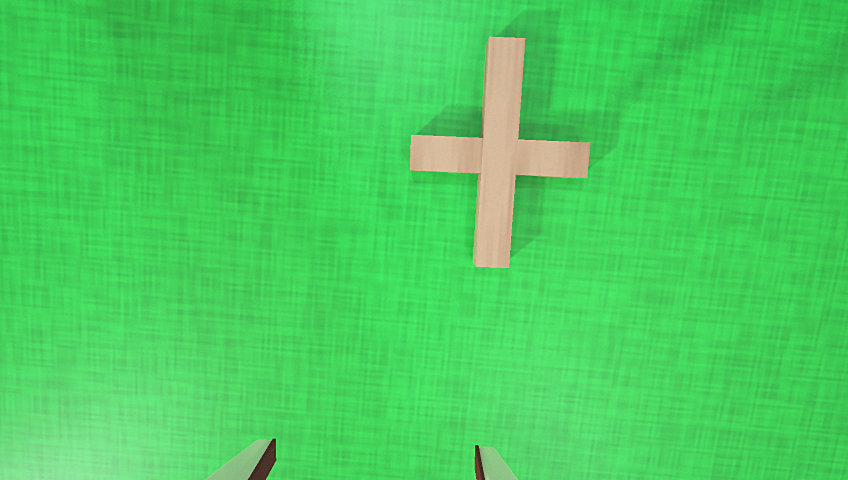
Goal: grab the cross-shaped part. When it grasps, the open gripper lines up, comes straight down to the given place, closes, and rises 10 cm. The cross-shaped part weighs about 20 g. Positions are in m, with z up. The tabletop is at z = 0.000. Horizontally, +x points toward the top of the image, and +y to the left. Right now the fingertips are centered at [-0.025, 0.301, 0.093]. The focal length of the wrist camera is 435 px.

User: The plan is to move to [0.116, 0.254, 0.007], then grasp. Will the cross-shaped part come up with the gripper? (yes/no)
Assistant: yes

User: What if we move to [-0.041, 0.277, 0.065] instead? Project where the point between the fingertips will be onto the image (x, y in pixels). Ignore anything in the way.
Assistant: [452, 446]

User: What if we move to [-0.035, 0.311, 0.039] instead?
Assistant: [366, 394]

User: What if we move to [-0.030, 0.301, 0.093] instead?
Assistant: [375, 469]

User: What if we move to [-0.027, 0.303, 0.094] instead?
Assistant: [369, 460]

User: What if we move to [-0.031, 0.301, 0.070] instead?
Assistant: [383, 426]

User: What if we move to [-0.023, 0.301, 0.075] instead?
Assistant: [381, 413]

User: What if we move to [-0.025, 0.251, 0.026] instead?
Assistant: [504, 361]
